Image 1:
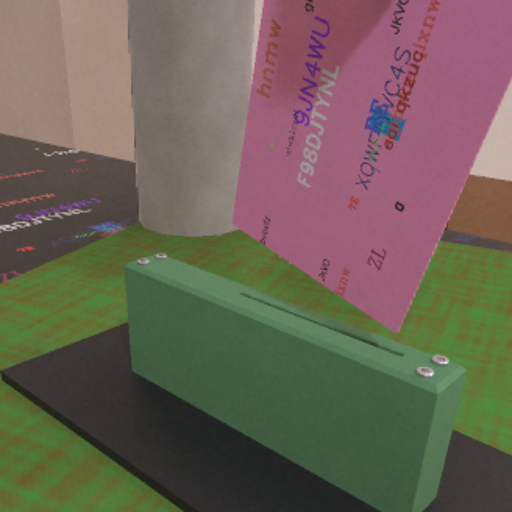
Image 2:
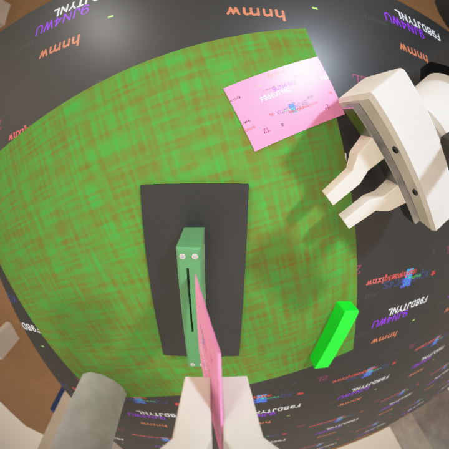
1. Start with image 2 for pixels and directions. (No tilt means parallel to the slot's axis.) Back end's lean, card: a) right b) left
a
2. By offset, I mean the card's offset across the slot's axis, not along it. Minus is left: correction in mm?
-5.8 mm
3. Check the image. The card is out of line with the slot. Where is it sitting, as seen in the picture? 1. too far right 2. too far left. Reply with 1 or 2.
1
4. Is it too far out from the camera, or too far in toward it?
Too far in toward the camera, 2.3 mm.
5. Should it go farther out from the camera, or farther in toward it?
Farther out from the camera, 2.3 mm.
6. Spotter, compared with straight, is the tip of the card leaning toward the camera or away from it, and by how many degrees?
Away from the camera, 17°
